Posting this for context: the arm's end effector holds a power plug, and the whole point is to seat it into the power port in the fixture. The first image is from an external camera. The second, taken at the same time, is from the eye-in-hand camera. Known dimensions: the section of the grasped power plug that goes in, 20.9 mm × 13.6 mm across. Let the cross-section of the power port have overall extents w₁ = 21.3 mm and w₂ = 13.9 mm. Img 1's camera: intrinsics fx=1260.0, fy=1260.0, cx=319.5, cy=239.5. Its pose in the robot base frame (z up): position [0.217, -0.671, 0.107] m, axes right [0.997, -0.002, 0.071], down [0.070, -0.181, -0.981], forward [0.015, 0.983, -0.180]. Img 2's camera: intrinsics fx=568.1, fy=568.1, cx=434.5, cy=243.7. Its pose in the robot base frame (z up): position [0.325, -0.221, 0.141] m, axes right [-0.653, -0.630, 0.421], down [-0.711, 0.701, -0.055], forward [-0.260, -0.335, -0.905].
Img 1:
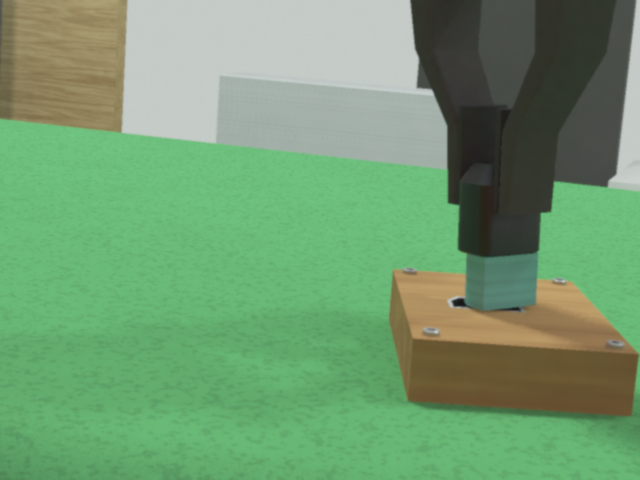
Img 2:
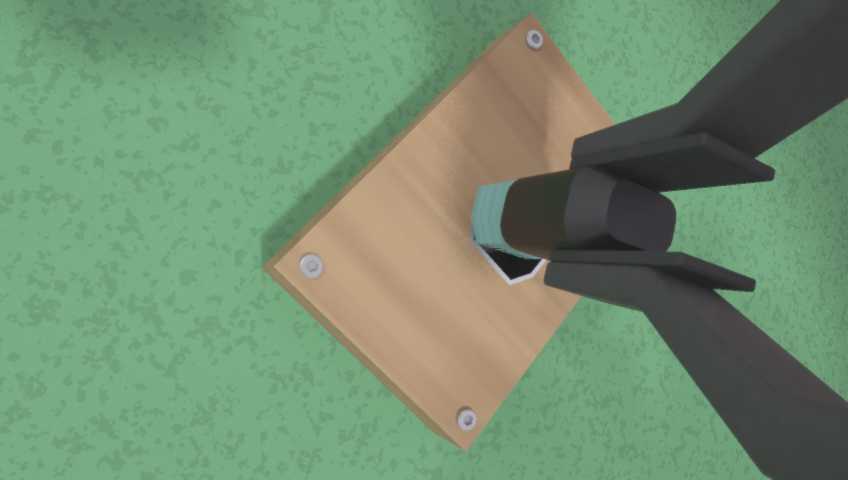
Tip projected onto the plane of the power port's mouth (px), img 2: (505, 225)

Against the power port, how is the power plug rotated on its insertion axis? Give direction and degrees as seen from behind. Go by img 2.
Anticlockwise 30°

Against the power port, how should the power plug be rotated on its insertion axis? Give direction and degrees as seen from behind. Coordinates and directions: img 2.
Clockwise 30°
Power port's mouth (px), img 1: (484, 304)

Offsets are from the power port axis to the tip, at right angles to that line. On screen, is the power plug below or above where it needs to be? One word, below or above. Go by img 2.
above

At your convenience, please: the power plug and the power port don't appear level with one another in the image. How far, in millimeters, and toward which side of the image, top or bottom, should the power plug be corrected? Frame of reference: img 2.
Toward the bottom, 4 mm
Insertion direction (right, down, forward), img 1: [-0.07, 0.98, 0.18]
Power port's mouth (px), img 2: (508, 240)
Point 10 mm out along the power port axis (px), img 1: (487, 273)

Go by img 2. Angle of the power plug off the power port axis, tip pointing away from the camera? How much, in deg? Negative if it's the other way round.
-1
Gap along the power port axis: 1 mm
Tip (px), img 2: (506, 225)

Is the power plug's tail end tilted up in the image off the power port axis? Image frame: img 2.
No

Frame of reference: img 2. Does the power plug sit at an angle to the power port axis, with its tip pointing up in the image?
Yes
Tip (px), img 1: (496, 304)
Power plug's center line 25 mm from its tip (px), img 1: (499, 225)
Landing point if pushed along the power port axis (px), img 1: (496, 306)
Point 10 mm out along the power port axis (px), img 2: (531, 237)
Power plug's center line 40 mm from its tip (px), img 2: (623, 218)
